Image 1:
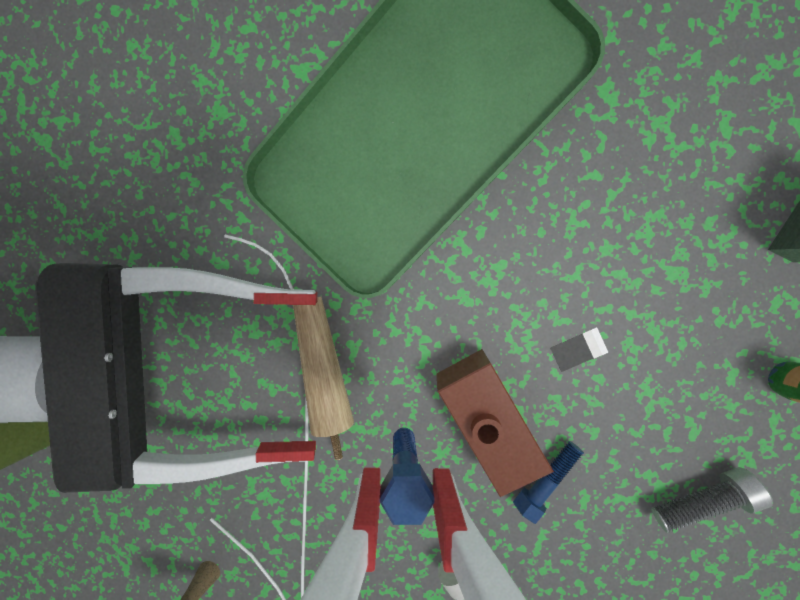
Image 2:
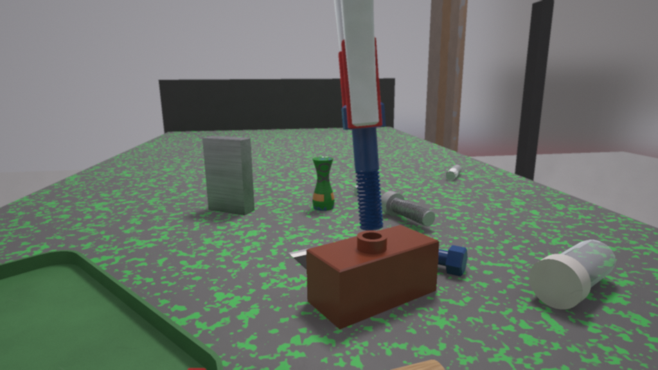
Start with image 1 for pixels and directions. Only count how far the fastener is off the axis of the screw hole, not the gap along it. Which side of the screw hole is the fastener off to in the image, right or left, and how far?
Left, 47.4 mm

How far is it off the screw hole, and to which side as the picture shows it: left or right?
47.4 mm to the left

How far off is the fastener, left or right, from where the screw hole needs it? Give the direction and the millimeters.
47.4 mm left

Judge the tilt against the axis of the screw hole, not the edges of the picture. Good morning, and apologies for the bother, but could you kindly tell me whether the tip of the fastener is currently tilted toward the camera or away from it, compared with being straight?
Away

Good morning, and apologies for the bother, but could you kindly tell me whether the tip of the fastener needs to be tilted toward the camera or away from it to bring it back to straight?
Toward

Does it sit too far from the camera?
No.

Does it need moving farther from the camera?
Yes.

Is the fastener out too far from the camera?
No

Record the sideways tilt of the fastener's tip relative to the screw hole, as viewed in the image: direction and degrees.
Left, 5.7°

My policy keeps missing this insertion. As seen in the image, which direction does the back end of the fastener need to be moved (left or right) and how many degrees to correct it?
Left, 5.7 degrees
